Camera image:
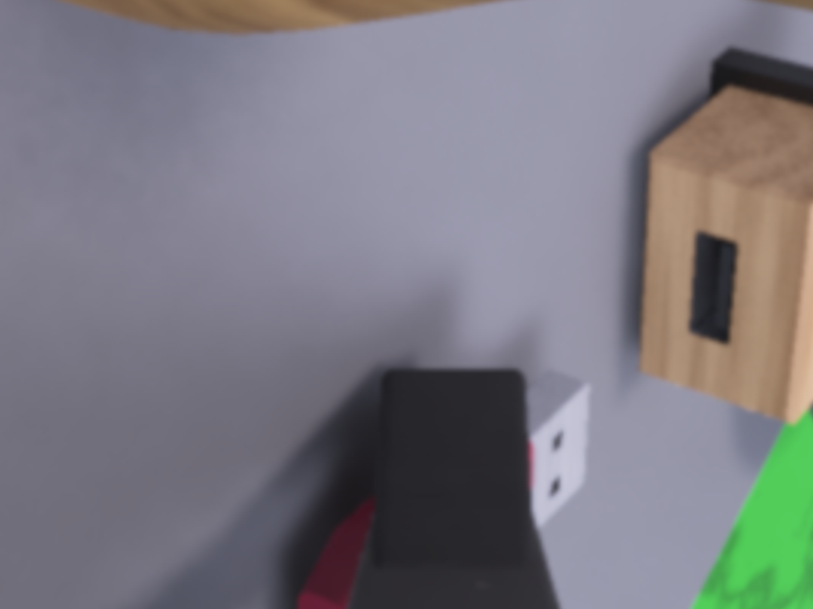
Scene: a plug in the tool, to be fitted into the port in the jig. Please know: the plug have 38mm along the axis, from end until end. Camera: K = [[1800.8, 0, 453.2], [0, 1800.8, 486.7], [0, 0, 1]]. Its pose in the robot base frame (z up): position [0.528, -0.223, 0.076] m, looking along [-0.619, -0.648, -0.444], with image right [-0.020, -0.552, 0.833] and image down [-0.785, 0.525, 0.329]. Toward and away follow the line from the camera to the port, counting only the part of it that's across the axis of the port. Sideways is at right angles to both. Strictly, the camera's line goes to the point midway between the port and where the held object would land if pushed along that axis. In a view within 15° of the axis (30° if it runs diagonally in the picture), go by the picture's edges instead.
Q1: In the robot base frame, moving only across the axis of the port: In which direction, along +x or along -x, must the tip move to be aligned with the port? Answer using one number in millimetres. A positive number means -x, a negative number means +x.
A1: -5.3
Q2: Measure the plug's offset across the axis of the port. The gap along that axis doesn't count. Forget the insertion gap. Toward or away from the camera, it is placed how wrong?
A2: Too far away from the camera
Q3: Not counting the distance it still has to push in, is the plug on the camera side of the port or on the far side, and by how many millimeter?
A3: On the far side, 6.7 mm.
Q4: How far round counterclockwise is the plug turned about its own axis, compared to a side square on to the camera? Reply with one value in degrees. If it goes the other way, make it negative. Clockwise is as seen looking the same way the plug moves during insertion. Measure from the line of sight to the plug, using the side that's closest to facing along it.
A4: 33
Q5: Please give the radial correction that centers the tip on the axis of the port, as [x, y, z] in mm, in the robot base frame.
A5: [5.3, 0.0, 4.1]
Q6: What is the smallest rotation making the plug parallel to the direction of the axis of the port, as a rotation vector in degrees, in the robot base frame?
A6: [0, 0, 0]
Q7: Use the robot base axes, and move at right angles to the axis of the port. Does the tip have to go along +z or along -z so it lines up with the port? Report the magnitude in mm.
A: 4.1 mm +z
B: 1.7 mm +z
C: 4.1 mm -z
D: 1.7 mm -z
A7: A
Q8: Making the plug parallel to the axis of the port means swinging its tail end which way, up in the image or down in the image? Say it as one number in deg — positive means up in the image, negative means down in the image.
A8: 0
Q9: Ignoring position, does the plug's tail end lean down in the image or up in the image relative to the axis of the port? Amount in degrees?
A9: 0°
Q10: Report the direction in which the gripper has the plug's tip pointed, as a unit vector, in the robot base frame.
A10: [0.00, -1.00, 0.00]
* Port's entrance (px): [712, 288]
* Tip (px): [566, 425]
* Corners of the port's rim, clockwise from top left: [695, 229], [739, 242], [729, 346], [687, 333]
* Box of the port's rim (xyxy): [687, 229, 739, 346]
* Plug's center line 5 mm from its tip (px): [539, 452]
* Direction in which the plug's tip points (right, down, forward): [0.55, -0.52, 0.65]
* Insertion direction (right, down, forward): [0.55, -0.52, 0.65]
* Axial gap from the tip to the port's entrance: 21.4 mm
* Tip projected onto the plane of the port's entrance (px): [673, 321]
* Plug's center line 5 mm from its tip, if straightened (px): [539, 452]
